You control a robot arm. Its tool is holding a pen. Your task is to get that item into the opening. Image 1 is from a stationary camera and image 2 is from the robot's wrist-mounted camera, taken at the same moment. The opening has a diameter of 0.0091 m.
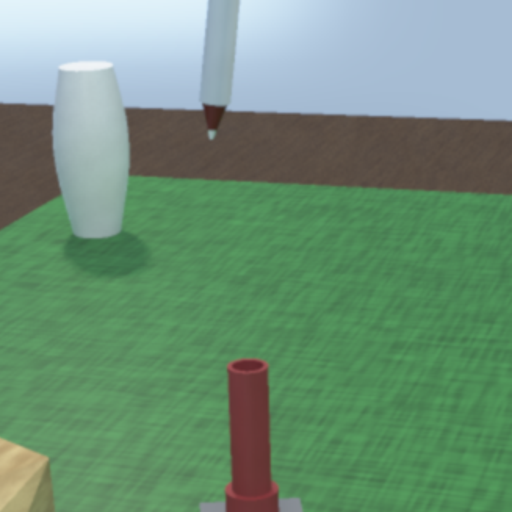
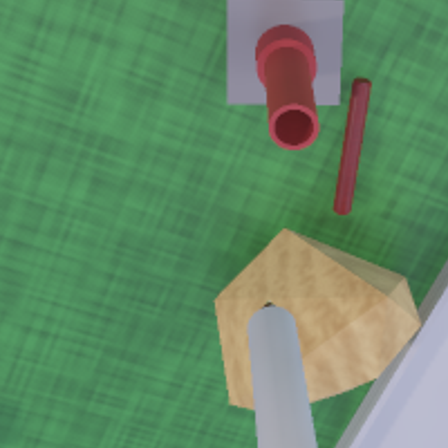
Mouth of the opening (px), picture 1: (247, 365)
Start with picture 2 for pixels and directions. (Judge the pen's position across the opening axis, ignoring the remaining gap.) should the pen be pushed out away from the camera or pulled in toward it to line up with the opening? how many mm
pulled in toward the camera, 6.8 mm
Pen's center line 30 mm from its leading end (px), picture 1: (221, 27)
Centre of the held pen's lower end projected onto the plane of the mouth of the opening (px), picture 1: (220, 357)
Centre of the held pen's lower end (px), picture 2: (268, 303)
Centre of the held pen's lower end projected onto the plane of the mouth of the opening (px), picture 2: (260, 156)
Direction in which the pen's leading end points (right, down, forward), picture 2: [-0.22, -0.35, 0.91]
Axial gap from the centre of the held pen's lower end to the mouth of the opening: 63.2 mm
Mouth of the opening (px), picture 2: (293, 127)
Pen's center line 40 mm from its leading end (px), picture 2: (283, 414)
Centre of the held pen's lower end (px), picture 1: (211, 139)
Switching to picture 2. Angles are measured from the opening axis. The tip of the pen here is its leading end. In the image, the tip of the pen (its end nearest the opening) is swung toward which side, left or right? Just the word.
left
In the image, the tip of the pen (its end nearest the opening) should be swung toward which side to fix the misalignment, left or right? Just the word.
right
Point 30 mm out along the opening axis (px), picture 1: (244, 263)
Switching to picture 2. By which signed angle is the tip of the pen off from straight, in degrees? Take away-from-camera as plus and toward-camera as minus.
+7.1°
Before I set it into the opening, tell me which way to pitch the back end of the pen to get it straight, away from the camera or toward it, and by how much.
Away from the camera by 7.1°
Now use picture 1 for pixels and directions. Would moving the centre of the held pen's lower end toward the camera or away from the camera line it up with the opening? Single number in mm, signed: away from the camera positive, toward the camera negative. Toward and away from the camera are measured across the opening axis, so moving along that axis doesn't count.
-7.3
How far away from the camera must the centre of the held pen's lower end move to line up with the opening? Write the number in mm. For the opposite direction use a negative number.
-7.3
